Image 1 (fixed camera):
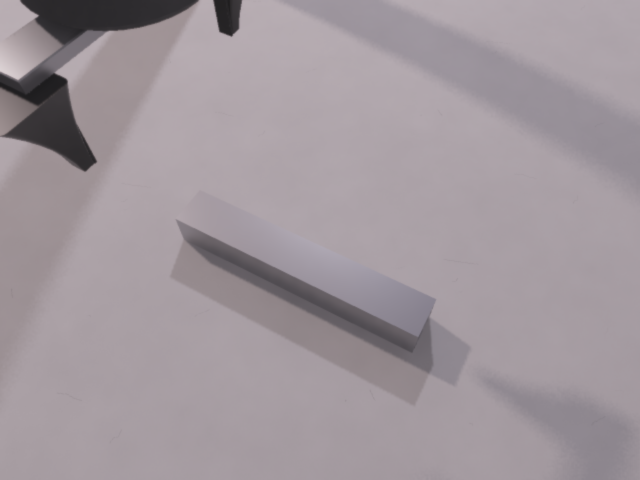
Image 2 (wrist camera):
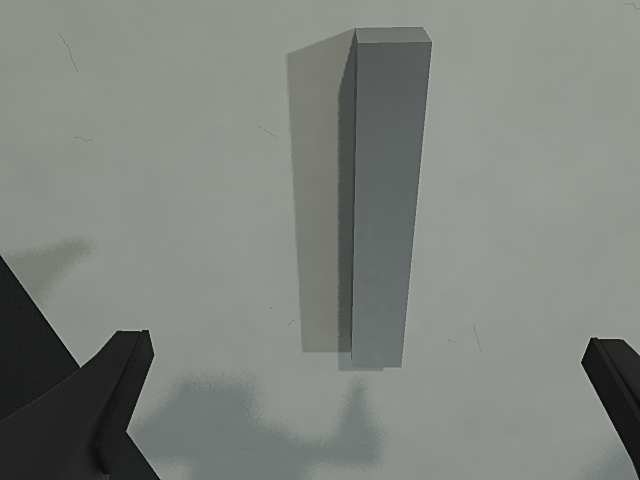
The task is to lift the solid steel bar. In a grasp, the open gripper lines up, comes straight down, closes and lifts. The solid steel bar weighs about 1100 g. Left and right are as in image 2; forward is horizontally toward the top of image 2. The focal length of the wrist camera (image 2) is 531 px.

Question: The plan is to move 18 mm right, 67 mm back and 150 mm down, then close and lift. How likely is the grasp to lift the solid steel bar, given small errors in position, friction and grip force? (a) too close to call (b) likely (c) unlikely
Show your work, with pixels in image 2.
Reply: Open fingertips: (287, 229) and (471, 232)
Their height above the table: 5 mm
Way in: clear.
The fingers overlap it by 21 mm from their tips.
Width at the pads: 28 mm
Once gripped, the pads press on it head-on.
Weight: about 1100 g
Center of mass: (381, 222), 10 mm horizontally from the middle of where it's gripped
The pads can hold that.
Answer: b

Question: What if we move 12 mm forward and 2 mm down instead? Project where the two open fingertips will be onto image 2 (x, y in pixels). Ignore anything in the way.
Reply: (145, 294) and (596, 302)

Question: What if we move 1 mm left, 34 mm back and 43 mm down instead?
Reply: (203, 322) and (501, 327)

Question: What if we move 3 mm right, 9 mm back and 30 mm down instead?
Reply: (197, 287) and (543, 293)
